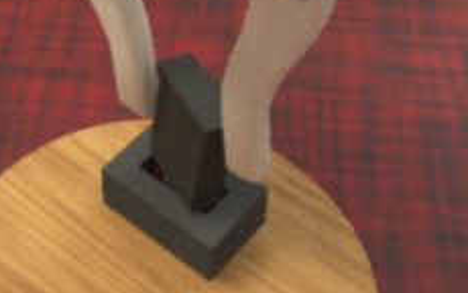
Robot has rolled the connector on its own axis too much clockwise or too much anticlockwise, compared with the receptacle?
clockwise

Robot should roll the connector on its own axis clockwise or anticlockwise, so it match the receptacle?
anticlockwise

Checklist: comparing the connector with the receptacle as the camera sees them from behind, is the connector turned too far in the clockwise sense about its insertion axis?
Yes

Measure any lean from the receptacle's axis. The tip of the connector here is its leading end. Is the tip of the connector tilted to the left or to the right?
The tip is tilted to the left.

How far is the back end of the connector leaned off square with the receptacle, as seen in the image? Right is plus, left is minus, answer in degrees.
6°

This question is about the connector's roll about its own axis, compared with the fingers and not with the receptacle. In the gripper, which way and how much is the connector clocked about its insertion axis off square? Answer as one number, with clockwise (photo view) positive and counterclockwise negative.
21°
